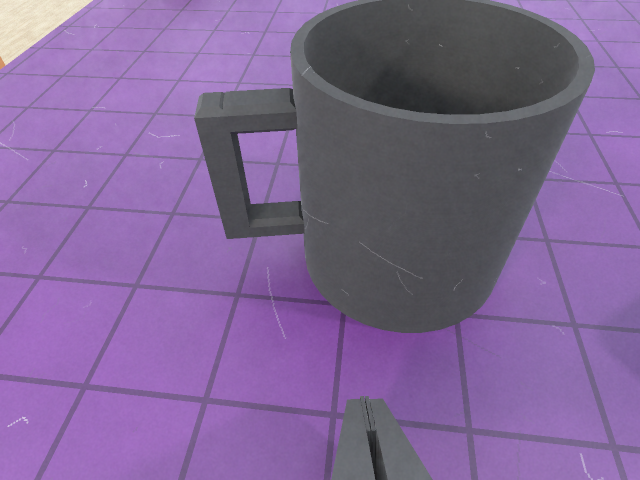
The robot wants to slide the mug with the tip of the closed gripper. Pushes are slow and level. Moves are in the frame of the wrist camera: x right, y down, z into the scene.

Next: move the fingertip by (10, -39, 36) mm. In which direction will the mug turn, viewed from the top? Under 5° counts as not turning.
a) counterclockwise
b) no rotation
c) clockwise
b
